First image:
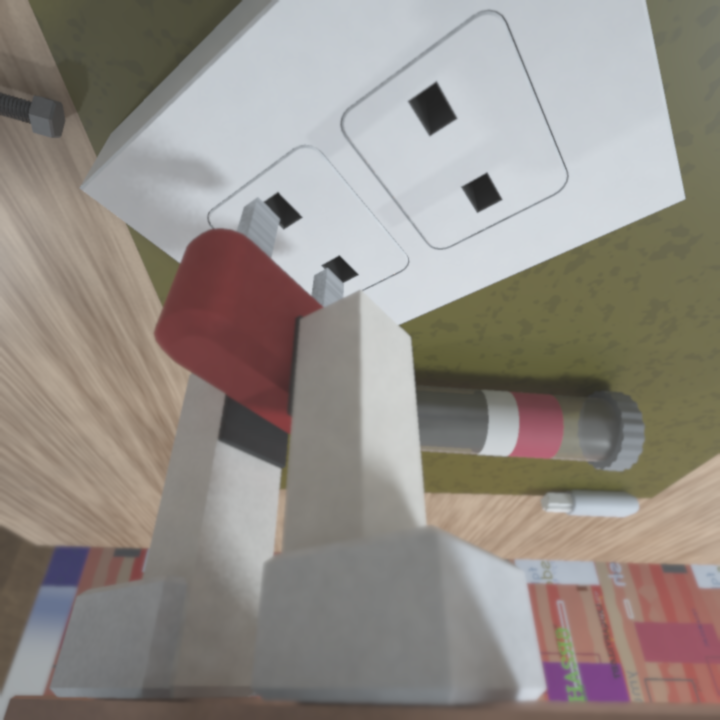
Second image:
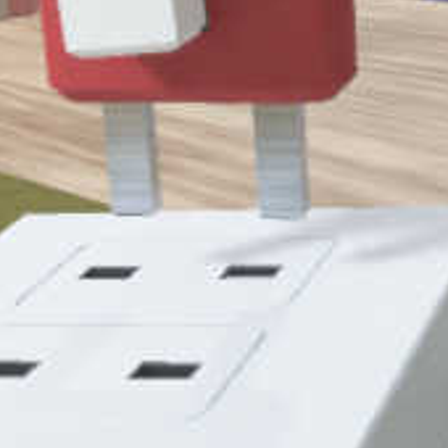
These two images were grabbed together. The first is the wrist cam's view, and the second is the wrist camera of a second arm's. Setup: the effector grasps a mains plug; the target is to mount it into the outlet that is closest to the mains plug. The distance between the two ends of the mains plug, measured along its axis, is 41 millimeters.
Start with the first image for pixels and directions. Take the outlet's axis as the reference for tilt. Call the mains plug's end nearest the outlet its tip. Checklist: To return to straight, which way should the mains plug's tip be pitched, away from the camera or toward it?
The tip should be pitched 2° toward the camera.
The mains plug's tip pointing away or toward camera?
away
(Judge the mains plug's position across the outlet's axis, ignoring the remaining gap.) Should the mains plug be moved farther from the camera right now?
Yes
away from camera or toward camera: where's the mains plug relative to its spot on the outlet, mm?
toward camera, 6 mm
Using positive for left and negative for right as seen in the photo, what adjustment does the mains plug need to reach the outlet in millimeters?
-3 mm
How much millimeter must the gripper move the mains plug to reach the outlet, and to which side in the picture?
3 mm to the right
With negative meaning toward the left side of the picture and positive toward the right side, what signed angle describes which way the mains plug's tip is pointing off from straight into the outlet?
+2°
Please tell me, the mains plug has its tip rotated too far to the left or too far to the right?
Too far to the right.
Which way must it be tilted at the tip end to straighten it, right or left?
left
